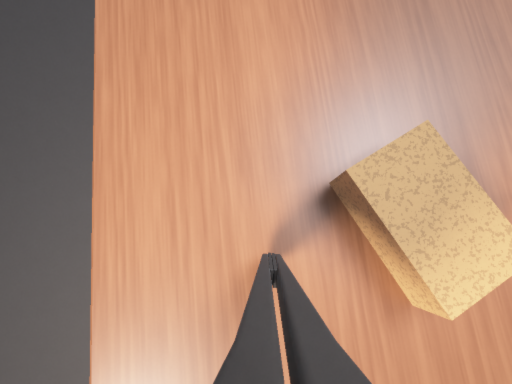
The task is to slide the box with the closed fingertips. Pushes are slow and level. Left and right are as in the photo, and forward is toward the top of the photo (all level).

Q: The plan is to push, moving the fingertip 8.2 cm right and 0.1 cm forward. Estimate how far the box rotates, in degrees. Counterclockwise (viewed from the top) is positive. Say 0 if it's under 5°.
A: 27

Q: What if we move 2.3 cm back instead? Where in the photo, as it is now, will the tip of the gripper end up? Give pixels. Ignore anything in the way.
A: [271, 309]

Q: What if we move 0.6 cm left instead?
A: [259, 261]

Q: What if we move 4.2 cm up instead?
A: [280, 269]
